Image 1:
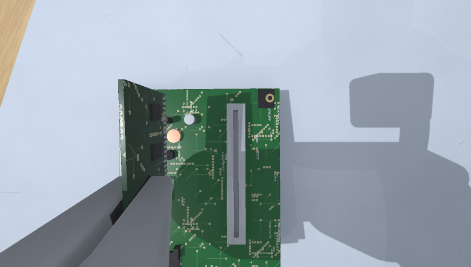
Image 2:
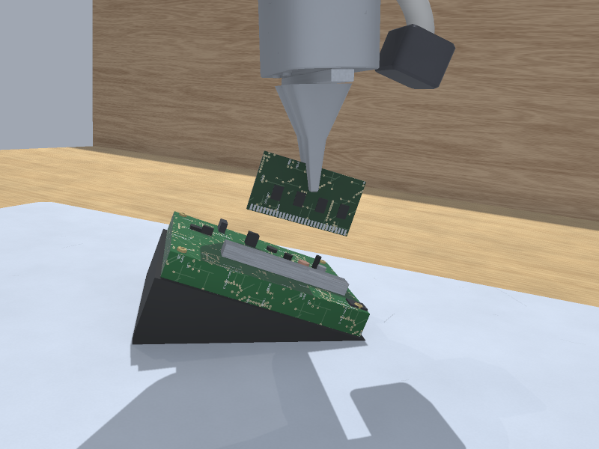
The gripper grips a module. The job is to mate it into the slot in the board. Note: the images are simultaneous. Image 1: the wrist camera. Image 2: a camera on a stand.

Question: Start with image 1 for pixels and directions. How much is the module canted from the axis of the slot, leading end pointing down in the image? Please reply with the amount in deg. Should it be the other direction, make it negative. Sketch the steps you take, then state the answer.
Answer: Leading end at (165, 169)
30 mm back along its center line: (134, 193)
If it were straight, that would be at (130, 186)
The difference has a component of 7.5 px down in the image
At about 3.42 px/mm, that's 7.5 / 3.42 = 2.2 mm
Its rear end leans asin(2.2 / 30) = 4° that way, so its leading end points up in the image
Answer: -4
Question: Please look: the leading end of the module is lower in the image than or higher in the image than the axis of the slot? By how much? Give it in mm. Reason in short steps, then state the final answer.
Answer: Leading end at (165, 169), slot at (236, 173)
Gap along the axis ≈ 17.4 mm
Pushed straight in, it lands at (177, 163)
Its miss has a component of 10.2 px up in the image
Scale that way ≈ 1.95 px/mm
Offset = 10.2 / 1.95 = 5.2 mm
Answer: higher, 5.2 mm
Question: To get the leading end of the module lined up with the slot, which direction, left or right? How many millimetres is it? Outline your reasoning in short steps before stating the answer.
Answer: Leading end at (165, 169), slot at (236, 173)
Gap along the axis ≈ 17.4 mm
Pushed straight in, it lands at (177, 163)
Its miss has a component of 59.0 px left
Scale that way ≈ 1.94 px/mm
Offset = 59.0 / 1.94 = 30.4 mm
Answer: right, 30.4 mm
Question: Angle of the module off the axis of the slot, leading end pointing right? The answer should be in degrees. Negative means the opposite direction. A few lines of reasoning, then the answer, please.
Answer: Leading end at (165, 169)
30 mm back along its center line: (134, 193)
If it were straight, that would be at (130, 186)
The difference has a component of 3.7 px right
At about 3.39 px/mm, that's 3.7 / 3.39 = 1.1 mm
Its rear end leans asin(1.1 / 30) = 2° that way, so its leading end points left
Answer: -2
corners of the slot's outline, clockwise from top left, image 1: (233, 110), (238, 110), (238, 237), (233, 237)
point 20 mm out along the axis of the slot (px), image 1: (235, 182)
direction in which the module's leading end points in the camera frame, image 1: [-0.02, -0.07, 1.00]
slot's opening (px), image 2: (288, 262)
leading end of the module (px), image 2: (297, 222)
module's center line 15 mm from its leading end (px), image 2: (305, 199)
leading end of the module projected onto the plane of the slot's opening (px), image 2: (287, 249)
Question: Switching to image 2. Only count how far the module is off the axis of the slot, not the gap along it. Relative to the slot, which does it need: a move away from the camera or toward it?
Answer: toward
